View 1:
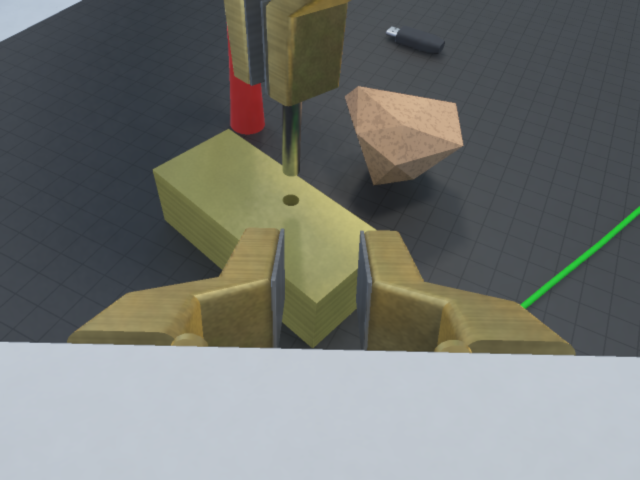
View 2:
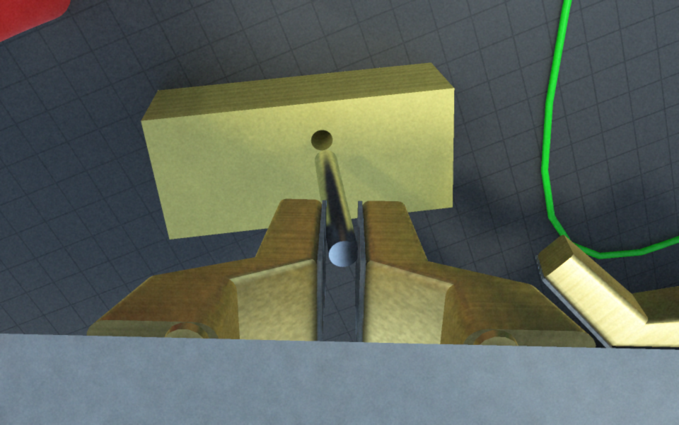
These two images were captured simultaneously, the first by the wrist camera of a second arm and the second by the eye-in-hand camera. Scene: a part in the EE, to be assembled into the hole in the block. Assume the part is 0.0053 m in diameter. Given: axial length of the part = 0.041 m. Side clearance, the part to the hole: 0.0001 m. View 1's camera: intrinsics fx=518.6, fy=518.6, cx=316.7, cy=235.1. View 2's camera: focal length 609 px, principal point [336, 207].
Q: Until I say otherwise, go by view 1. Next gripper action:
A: It's lined up and straight, so slide it straight in.
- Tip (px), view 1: [291, 170]
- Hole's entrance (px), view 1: [290, 200]
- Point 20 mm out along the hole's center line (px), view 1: [291, 152]
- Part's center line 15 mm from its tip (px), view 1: [291, 131]
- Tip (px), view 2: [325, 160]
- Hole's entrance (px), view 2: [321, 140]
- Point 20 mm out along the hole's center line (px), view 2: [328, 172]
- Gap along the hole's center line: 12.8 mm
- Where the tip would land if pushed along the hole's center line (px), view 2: [321, 140]
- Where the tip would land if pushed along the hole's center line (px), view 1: [290, 200]
